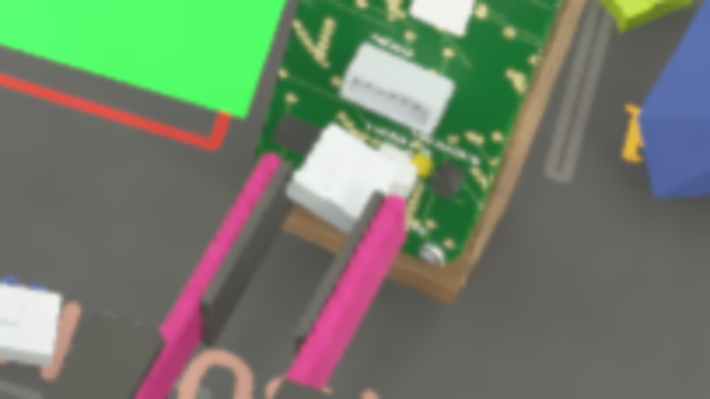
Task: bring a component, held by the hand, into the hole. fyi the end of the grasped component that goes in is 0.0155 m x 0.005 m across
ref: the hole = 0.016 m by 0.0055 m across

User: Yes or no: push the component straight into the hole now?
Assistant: No. Roll the component 13° counterclockwise, as seen from its rear end. Then slide it straight in.
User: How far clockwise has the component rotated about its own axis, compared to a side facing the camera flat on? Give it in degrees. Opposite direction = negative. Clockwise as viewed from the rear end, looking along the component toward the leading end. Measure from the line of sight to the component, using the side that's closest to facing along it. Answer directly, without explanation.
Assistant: 6
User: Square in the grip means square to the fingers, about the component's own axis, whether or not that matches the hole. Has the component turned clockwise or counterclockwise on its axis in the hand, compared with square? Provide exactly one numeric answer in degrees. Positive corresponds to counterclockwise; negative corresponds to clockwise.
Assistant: -24
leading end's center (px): (361, 150)
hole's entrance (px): (389, 102)
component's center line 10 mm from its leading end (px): (340, 186)
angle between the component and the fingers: 1°
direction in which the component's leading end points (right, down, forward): [0.52, -0.67, 0.53]
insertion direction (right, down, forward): [0.52, -0.67, 0.53]
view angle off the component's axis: 52°
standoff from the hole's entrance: 14 mm
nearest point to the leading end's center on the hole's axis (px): (361, 150)
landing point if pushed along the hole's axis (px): (389, 102)
